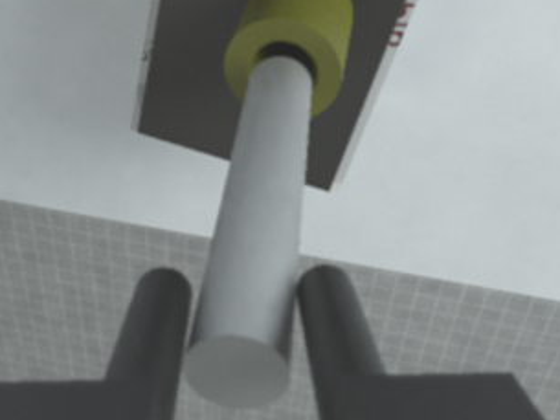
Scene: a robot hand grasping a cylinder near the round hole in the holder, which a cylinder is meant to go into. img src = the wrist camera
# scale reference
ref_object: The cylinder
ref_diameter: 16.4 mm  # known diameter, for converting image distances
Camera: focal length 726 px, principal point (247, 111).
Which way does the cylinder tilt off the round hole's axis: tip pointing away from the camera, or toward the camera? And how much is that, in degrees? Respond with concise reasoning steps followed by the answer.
If it were straight, the cylinder would be seen about 33° from end-on
It's seen about 28° from end-on
Its back end leans 33 - 28 = 5° toward the camera, so its tip points away from the camera
Answer: away, 5°

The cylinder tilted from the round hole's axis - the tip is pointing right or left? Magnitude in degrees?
left, 4°

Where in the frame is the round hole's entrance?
(282, 72)

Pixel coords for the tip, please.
(280, 85)

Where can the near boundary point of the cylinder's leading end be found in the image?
(288, 58)

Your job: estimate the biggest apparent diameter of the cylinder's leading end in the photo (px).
62 px

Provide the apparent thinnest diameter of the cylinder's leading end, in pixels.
55 px

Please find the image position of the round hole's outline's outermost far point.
(274, 97)

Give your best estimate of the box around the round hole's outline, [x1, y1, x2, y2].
[250, 43, 314, 99]

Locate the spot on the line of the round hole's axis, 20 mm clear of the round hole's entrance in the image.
(269, 113)

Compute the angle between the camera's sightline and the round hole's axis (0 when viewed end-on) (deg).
32°

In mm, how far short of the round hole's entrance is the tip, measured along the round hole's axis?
6.7 mm

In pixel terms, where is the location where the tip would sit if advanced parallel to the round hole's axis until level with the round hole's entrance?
(284, 72)

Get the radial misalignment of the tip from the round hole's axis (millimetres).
0.6 mm
